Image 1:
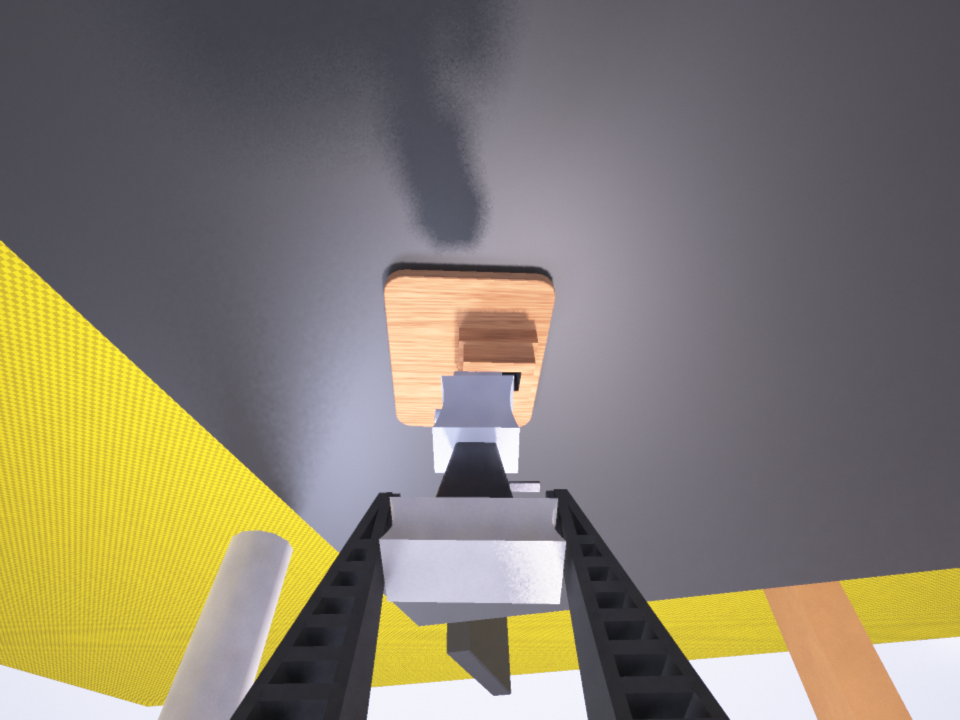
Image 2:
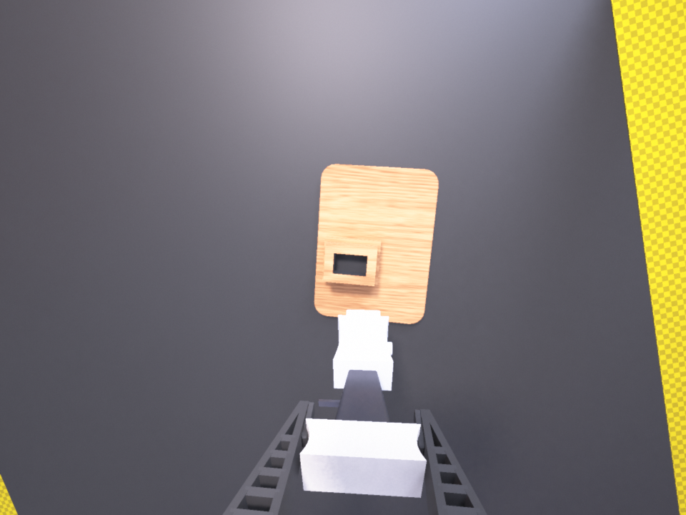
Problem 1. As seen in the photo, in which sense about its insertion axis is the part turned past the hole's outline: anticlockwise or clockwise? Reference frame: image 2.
anticlockwise
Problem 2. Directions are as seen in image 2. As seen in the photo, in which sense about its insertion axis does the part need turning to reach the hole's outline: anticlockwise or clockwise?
clockwise
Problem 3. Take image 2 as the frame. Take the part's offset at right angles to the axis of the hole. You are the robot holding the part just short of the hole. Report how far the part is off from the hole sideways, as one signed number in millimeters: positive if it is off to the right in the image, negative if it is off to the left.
+8.6 mm
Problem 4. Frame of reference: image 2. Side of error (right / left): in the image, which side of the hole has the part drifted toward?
Right
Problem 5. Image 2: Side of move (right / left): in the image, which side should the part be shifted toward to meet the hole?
Left
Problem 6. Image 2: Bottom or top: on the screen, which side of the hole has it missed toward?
bottom
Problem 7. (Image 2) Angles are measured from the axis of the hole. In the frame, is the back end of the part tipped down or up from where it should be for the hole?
down
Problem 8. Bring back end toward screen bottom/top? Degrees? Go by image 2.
Toward screen top, 18°
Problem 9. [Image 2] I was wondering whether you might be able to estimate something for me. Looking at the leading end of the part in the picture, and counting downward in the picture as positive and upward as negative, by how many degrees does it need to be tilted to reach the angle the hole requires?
+18°
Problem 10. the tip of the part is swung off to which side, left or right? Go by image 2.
left
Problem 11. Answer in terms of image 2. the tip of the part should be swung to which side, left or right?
right
